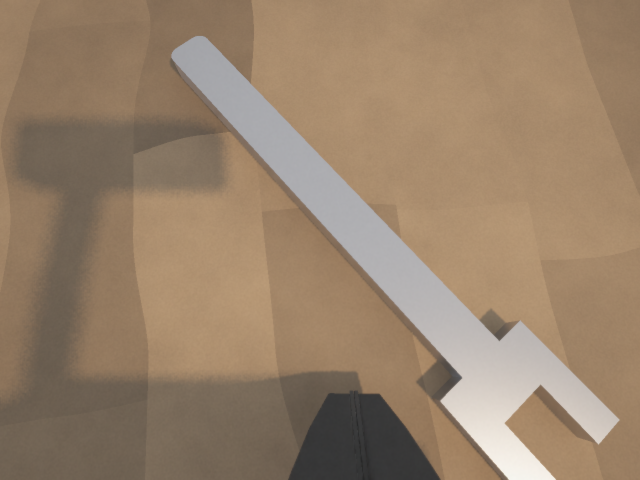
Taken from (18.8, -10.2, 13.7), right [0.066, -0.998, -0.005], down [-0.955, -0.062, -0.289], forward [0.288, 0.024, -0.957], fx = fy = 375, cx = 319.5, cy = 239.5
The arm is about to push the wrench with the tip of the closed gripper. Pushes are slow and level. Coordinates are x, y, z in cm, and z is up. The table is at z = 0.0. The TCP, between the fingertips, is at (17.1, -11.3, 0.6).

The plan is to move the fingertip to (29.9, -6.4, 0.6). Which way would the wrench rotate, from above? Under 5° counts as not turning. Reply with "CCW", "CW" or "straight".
CW

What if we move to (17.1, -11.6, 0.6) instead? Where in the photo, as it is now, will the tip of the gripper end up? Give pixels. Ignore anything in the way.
(363, 412)

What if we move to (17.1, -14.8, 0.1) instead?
(457, 416)

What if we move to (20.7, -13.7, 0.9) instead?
(427, 301)
